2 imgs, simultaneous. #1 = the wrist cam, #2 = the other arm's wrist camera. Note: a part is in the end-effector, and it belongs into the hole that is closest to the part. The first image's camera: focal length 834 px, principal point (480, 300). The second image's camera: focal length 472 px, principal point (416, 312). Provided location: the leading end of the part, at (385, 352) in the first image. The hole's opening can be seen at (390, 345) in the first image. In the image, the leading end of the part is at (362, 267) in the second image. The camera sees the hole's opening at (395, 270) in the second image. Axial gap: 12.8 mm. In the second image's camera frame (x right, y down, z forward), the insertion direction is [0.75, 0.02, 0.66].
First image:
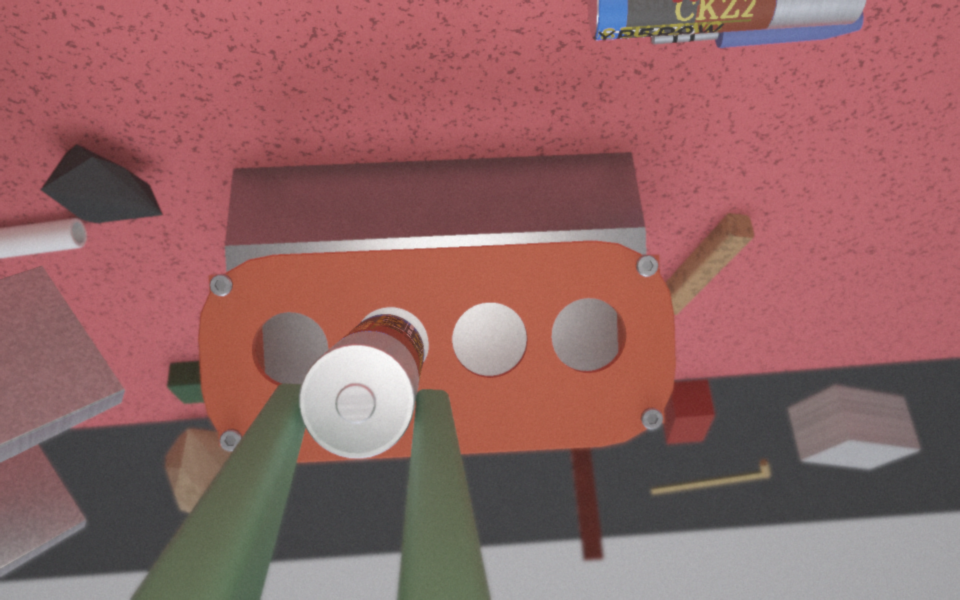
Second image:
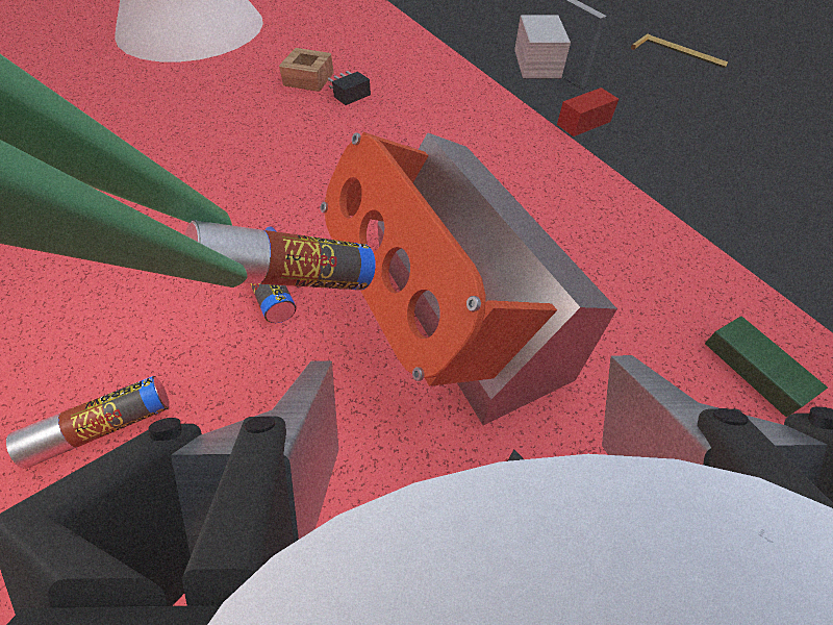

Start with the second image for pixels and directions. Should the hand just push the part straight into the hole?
Yes. It's lined up and straight, so slide it straight in.
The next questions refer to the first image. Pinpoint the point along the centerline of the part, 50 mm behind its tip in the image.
(356, 402)
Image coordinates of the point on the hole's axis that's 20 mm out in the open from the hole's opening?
(382, 358)
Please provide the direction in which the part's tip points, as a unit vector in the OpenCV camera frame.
[-0.04, -0.06, 1.00]
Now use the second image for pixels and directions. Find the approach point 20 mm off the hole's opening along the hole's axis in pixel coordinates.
(343, 265)
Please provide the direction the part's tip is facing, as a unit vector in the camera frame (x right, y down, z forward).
[0.76, 0.02, 0.65]
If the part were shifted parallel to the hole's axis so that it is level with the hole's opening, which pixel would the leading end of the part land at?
(395, 270)
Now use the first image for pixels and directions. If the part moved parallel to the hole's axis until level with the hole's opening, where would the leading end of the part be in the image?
(390, 344)
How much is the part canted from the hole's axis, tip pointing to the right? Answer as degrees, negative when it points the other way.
0
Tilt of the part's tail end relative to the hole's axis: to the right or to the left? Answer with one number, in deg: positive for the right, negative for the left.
0
